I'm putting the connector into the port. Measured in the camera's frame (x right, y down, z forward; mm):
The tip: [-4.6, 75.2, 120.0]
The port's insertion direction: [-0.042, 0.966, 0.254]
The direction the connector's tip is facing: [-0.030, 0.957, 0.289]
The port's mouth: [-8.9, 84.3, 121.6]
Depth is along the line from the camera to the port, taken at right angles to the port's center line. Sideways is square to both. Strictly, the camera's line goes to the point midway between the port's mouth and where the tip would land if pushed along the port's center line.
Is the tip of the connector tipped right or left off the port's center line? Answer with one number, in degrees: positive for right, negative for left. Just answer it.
0.7
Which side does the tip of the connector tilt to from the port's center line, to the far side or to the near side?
Far side
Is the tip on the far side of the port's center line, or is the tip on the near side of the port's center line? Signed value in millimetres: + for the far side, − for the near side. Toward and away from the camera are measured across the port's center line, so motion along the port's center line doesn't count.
0.8
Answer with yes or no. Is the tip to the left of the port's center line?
No
